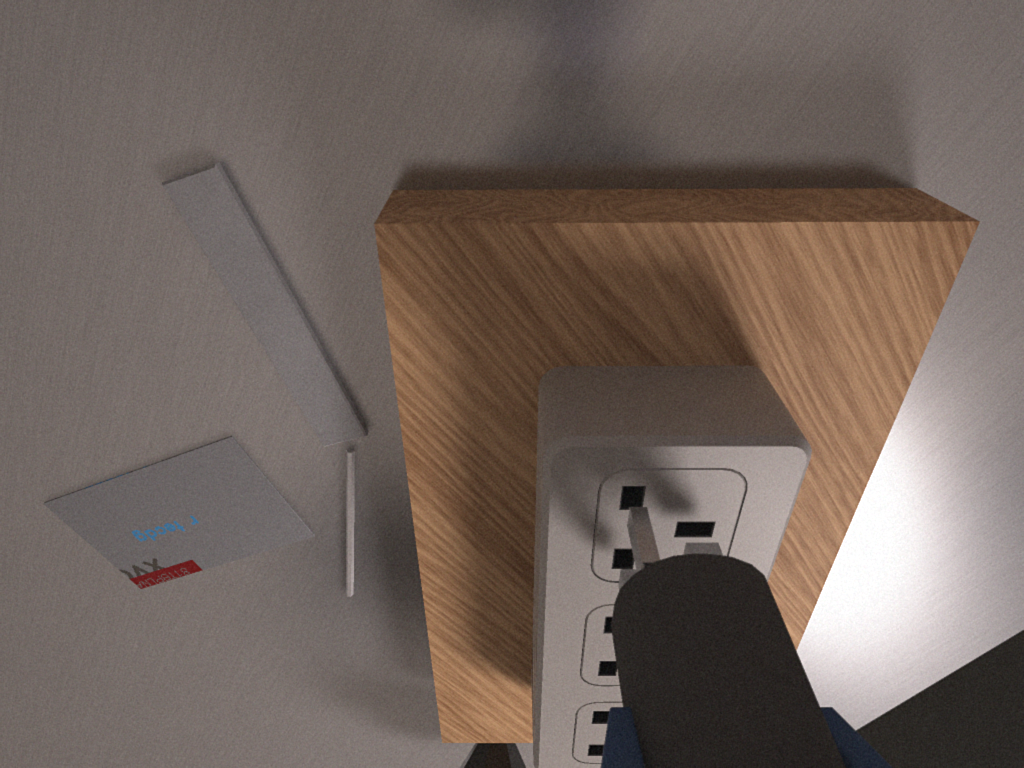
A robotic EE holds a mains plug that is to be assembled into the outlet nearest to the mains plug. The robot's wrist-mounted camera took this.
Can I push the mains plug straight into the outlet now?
Yes. It's lined up and straight, so guide it straight in.
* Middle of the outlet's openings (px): (665, 529)
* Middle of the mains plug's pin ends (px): (669, 546)
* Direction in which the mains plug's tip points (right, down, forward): [0.00, -0.55, 0.83]
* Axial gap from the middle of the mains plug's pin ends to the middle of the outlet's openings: 5.6 mm
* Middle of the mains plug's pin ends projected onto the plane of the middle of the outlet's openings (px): (665, 529)
